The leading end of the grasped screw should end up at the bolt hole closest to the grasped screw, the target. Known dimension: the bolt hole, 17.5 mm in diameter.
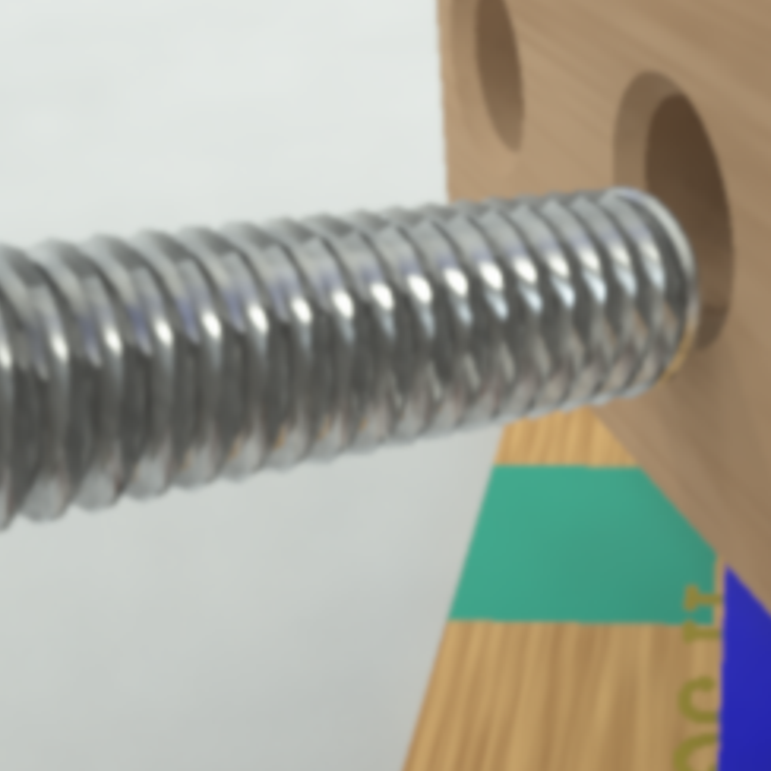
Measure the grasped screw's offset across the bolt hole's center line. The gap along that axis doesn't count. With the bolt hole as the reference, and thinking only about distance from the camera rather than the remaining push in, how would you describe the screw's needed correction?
Closer to the camera
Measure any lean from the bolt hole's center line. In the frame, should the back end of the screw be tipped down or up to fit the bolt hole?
down
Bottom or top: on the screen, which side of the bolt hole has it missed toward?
bottom
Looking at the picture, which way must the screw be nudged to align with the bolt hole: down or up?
Up
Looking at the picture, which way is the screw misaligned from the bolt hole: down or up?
Down
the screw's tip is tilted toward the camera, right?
no
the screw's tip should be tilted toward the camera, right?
yes
